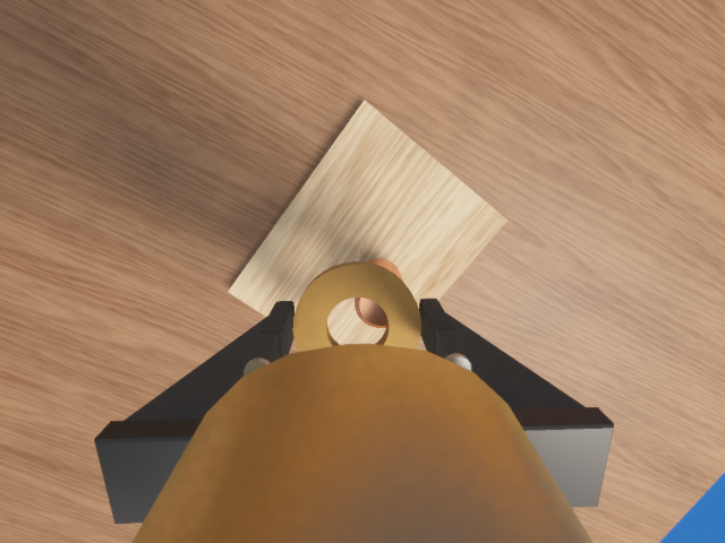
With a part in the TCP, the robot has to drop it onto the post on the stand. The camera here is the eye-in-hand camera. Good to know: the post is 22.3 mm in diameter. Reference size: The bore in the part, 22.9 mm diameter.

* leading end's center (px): x=357, y=321
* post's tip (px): x=382, y=304
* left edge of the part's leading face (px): x=296, y=327
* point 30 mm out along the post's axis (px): x=388, y=338
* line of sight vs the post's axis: 22 deg
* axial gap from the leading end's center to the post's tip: 6 mm
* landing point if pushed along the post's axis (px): x=357, y=315
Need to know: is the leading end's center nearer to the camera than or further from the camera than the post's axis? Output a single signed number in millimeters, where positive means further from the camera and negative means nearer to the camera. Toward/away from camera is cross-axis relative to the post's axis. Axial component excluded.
3
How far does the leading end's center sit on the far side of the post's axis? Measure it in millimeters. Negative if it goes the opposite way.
3
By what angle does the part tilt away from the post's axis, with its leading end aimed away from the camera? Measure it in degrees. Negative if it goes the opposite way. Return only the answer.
6
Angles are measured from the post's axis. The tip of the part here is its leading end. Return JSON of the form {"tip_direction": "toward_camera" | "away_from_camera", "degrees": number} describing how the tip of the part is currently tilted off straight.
{"tip_direction": "away_from_camera", "degrees": 6}
